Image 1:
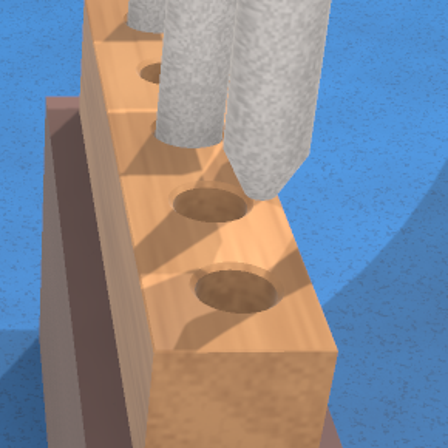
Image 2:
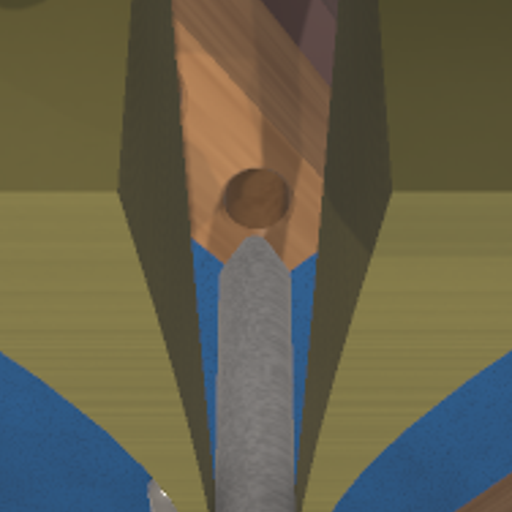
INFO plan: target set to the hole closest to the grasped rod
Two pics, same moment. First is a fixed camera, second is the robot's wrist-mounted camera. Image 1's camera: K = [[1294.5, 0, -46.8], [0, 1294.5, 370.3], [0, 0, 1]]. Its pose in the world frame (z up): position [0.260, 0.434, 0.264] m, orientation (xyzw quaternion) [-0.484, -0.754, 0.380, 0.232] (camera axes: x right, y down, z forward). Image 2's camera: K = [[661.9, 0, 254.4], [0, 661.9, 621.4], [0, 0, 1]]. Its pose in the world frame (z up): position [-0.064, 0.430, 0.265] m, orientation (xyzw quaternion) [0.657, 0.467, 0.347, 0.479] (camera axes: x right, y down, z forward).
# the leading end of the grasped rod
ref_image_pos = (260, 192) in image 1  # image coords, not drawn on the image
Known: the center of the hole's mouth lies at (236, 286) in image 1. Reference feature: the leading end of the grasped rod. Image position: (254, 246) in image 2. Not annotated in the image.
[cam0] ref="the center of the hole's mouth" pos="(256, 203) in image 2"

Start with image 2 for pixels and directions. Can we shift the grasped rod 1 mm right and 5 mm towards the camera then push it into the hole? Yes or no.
No. That move goes the wrong way. Shift the grasped rod 1 mm right and 5 mm away from the camera. Then slide it straight in.
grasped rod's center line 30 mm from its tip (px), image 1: (279, 40)
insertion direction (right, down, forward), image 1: [0.02, 0.80, 0.60]
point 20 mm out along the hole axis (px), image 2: (257, 271)
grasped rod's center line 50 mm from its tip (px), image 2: (254, 450)
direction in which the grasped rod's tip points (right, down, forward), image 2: [0.00, -0.96, 0.28]
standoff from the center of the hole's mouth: 18 mm
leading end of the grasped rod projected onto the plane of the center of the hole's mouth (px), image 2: (254, 183)
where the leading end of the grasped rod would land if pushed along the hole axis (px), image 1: (248, 275)
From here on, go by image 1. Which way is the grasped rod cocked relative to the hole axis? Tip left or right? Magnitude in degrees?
right, 1 deg
